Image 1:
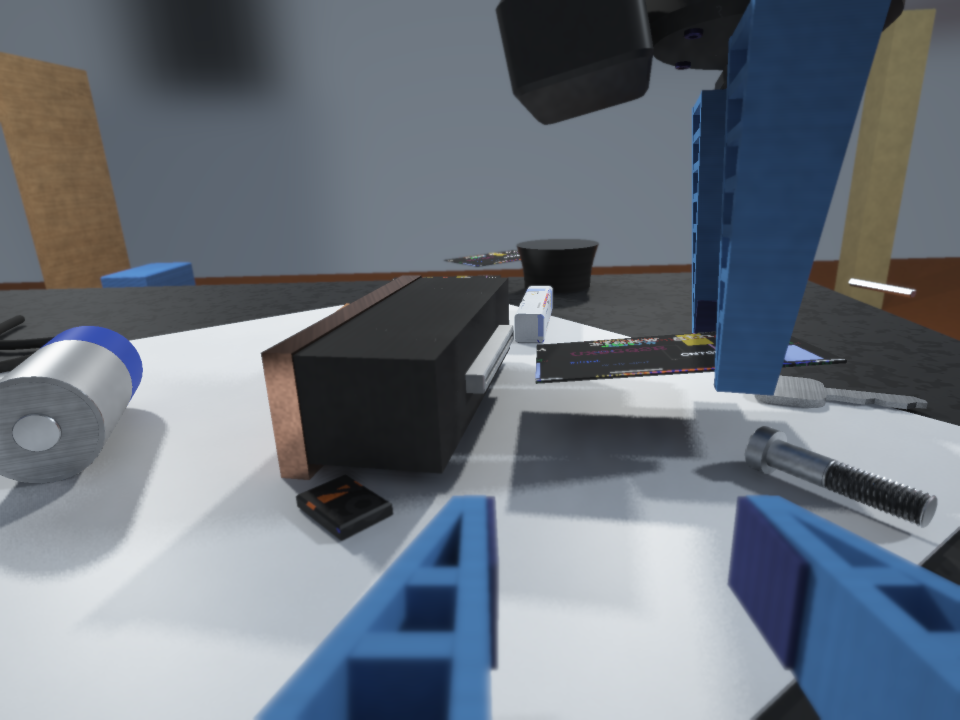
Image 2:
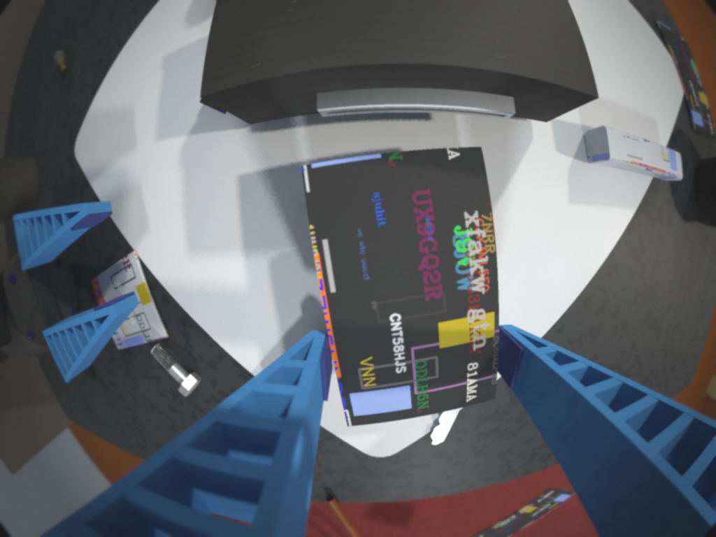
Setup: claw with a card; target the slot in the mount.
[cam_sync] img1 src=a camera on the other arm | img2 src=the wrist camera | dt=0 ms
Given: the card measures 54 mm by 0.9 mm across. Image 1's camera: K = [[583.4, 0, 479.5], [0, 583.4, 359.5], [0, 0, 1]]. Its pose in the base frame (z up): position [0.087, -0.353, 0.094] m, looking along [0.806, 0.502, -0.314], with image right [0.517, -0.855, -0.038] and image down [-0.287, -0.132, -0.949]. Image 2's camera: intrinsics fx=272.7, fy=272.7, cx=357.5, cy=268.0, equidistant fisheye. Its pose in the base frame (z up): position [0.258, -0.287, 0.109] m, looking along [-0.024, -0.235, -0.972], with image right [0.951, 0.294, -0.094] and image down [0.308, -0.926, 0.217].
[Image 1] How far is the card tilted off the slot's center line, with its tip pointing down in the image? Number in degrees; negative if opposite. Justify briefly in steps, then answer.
Tip at (536, 361)
50 mm back along its center line: (688, 350)
If it were straight, that would be at (691, 366)
The difference has a component of 15.7 px up in the image
At about 3.08 px/mm, that's 15.7 / 3.08 = 5.1 mm
Its rear end leans asin(5.1 / 50) = 6° that way, so its tip points down in the image
Final answer: 6
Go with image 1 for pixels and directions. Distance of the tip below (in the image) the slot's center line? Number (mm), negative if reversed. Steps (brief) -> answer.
Tip at (536, 361), slot at (501, 355)
Gap along the axis ≈ 13.5 mm
Pushed straight in, it lands at (497, 360)
Its miss has a component of 5.6 px down in the image
Scale that way ≈ 2.86 px/mm
Offset = 5.6 / 2.86 = 2.0 mm
Final answer: 2.0
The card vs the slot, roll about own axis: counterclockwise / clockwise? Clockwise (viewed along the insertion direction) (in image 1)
Clockwise
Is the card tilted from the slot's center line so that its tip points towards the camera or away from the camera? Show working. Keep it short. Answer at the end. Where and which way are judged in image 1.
If it were straight, the card would be seen about 83° from end-on
It's seen about 89° from end-on
Its rear end leans 89 - 83 = 6° away from the camera, so its tip points towards the camera
Final answer: Towards
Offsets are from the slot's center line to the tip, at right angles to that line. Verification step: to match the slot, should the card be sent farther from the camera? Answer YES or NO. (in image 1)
YES
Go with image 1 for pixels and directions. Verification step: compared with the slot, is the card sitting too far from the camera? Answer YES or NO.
NO
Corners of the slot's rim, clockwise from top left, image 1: (512, 332), (512, 336), (486, 384), (485, 378)
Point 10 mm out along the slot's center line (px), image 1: (529, 355)
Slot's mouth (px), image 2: (419, 109)
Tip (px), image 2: (395, 152)
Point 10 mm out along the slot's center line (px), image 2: (421, 140)
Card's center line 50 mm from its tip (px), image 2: (417, 322)
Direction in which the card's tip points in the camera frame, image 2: [-0.15, -0.98, -0.13]
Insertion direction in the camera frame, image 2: [-0.03, -0.98, -0.21]
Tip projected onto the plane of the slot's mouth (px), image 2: (392, 108)
